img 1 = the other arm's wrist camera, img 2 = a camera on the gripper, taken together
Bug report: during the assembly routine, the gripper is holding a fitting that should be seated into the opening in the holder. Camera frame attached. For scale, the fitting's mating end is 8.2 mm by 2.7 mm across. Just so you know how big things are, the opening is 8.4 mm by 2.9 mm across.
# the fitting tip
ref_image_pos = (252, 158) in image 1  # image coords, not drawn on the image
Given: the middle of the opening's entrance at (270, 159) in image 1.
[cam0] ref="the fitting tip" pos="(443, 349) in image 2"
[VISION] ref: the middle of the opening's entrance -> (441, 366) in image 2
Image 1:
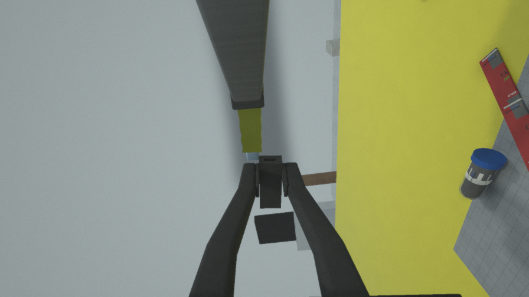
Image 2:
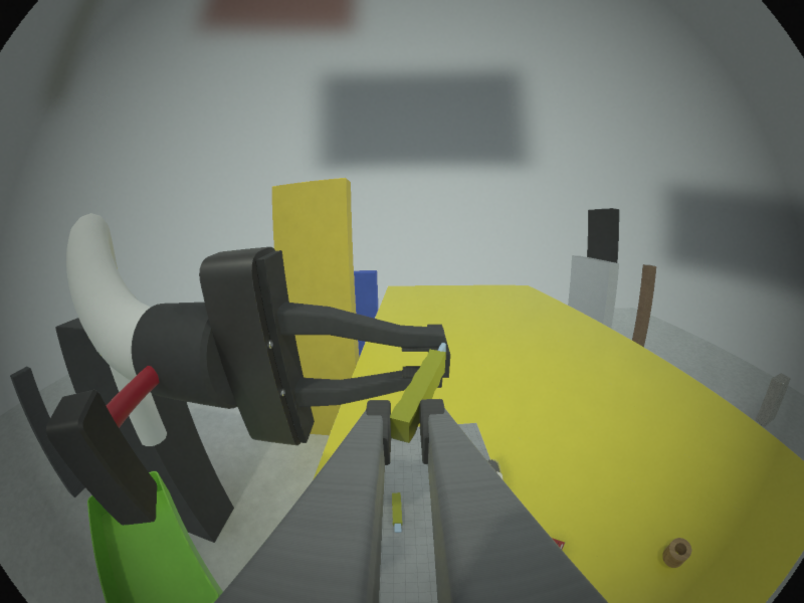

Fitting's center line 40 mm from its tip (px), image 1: (250, 116)
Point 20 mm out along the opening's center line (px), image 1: (270, 133)
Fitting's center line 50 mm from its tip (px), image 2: (412, 407)
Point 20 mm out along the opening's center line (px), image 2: (445, 388)
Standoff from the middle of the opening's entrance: 0.6 mm
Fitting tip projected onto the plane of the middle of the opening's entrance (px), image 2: (443, 348)
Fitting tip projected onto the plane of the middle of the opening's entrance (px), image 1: (252, 159)
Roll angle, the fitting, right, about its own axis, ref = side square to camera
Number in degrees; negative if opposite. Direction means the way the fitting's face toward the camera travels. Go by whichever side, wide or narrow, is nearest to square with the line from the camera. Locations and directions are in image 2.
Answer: -21
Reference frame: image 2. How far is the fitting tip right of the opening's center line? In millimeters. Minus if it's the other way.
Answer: +3.4
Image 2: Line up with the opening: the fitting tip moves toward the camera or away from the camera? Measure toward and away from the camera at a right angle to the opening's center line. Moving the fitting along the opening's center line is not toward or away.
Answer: Away
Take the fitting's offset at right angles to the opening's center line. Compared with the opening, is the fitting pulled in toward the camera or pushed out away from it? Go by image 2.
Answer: Pulled in
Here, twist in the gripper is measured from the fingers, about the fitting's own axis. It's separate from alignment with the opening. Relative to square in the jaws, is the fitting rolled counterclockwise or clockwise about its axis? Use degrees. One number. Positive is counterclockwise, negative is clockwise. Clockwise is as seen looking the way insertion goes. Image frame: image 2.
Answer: 0
